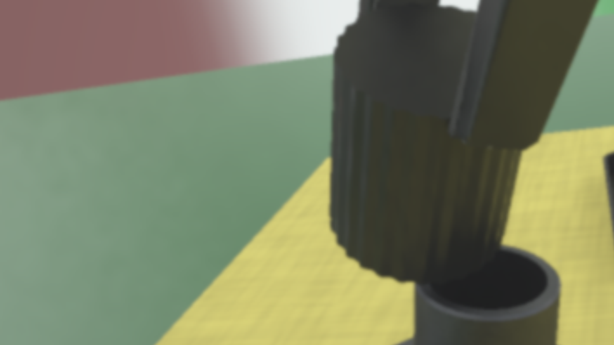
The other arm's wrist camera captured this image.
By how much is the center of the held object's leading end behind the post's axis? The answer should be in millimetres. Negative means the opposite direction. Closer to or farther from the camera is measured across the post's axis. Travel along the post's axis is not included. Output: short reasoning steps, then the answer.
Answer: Leading end at [418, 217], post at [487, 276]
Gap along the axis ≈ 4.3 mm
Pushed straight on, it lands at [418, 243]
Its miss has a component of 31.7 px away from the viewer
Scale that way ≈ 3.46 px/mm
Offset = 31.7 / 3.46 = 9.2 mm
Final answer: 9.2
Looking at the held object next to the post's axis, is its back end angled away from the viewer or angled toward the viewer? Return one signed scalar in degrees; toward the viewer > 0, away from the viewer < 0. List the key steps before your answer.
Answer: If it were straight, the held object would be seen about 64° from end-on
It's seen about 46° from end-on
Its back end leans 64 - 46 = 18° toward the viewer, so its leading end points away from the viewer
Final answer: 18
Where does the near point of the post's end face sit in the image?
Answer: [489, 316]
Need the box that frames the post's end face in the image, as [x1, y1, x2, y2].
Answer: [416, 242, 558, 316]
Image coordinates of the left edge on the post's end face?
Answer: [417, 275]
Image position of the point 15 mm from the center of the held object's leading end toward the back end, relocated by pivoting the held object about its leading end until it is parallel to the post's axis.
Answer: [419, 120]
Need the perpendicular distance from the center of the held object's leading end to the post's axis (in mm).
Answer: 13.6
